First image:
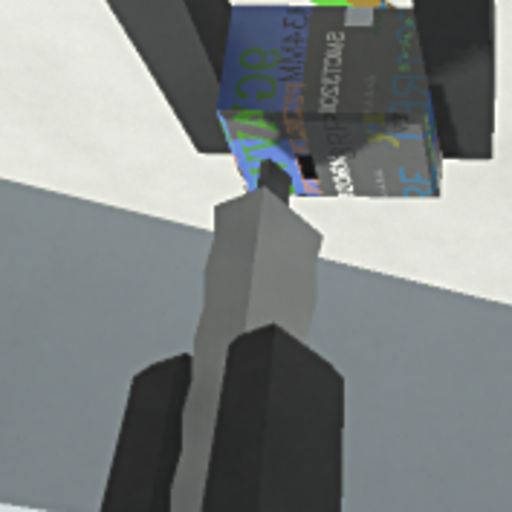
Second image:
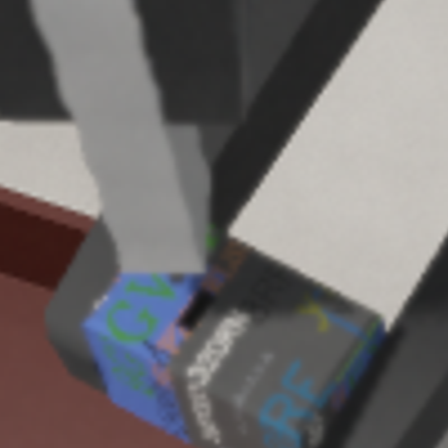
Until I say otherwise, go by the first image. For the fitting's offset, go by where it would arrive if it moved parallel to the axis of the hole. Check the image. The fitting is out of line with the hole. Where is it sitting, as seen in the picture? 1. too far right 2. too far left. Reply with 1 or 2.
2
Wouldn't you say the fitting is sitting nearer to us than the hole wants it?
Yes
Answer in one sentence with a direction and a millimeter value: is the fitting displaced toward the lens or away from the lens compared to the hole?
It is displaced 1.3 mm toward the lens.
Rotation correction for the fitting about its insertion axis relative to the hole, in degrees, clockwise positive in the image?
+30
